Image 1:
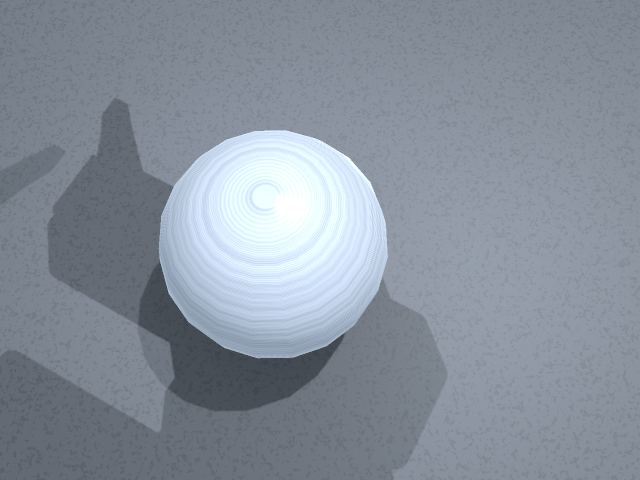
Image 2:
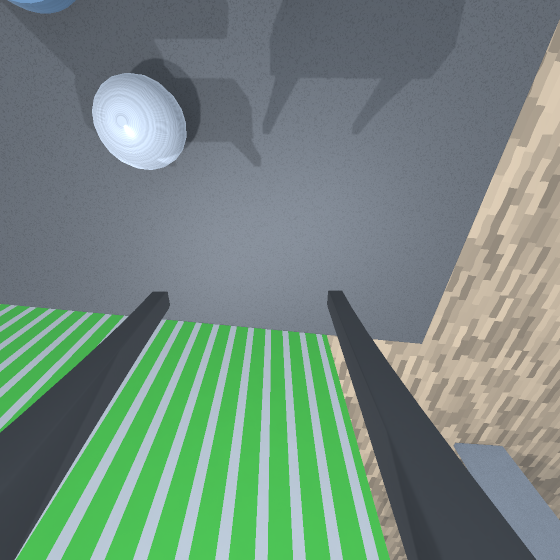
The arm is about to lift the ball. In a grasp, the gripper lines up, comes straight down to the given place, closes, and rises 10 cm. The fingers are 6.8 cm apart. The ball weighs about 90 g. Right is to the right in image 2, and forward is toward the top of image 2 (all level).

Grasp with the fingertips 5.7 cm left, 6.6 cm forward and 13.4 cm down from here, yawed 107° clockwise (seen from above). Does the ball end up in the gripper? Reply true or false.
false
